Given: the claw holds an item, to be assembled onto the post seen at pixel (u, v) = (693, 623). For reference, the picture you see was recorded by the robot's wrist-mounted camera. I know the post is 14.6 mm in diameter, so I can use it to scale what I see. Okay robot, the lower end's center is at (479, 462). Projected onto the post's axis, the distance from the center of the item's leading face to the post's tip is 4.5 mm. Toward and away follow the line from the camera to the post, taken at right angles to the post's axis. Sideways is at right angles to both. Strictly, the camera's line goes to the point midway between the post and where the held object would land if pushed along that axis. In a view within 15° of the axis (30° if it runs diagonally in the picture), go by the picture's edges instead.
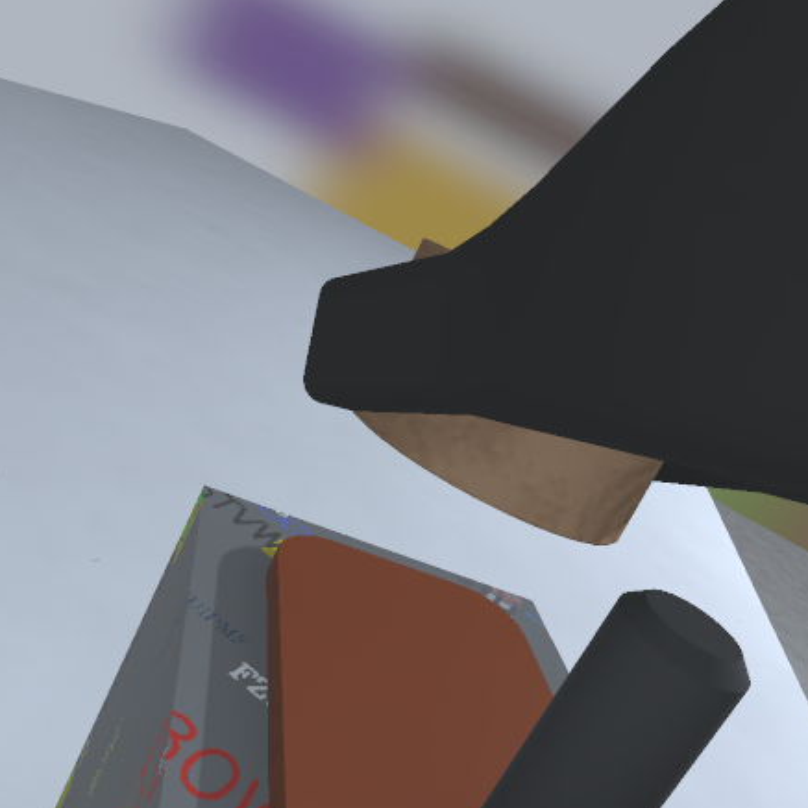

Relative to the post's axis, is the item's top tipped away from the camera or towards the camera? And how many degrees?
6 degrees away

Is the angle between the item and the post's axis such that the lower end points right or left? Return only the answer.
Right

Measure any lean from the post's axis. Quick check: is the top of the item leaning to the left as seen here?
Yes.
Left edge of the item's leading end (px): (356, 390)
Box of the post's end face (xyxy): [646, 589, 742, 661]
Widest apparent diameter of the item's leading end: 308 px
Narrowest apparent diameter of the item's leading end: 59 px
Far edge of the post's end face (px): (696, 606)
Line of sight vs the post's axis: 72 degrees
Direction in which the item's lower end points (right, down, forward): [-0.45, 0.88, 0.16]
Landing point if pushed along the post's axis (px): (459, 498)
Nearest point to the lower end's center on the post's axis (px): (718, 588)
